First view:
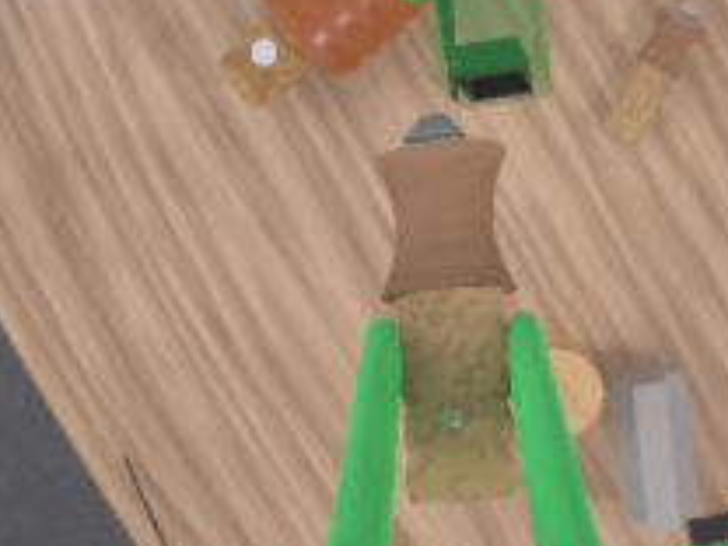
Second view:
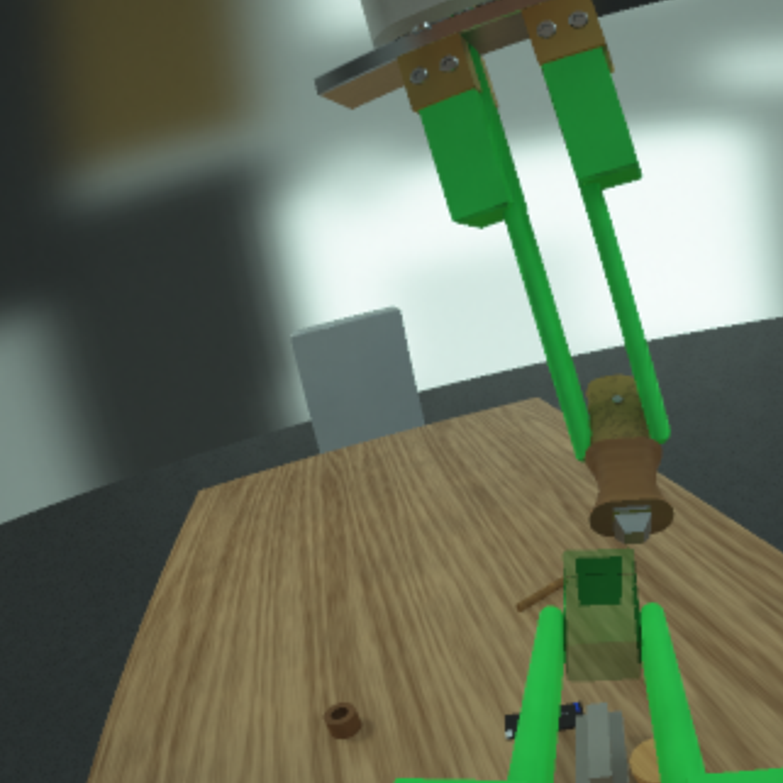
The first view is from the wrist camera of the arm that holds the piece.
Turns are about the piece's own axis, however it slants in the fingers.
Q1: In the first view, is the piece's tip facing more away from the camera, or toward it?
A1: away

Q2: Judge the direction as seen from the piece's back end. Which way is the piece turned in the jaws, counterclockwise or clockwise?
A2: counterclockwise
